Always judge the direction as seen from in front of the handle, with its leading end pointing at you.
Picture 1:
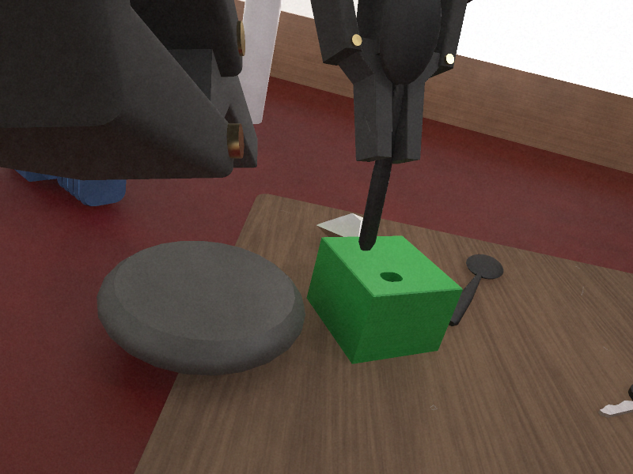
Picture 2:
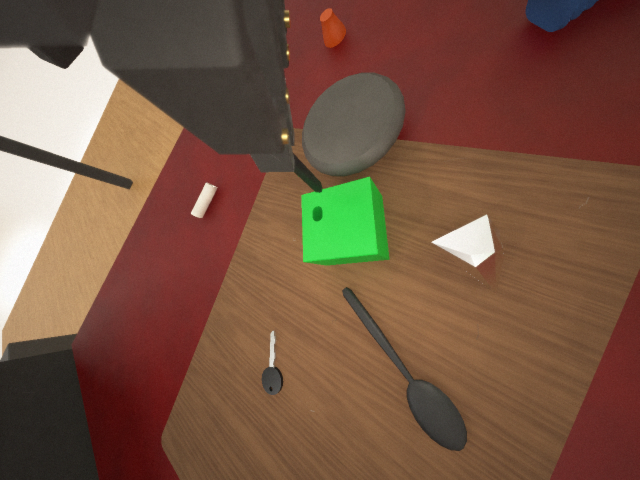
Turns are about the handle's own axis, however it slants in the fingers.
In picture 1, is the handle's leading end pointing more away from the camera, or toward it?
away
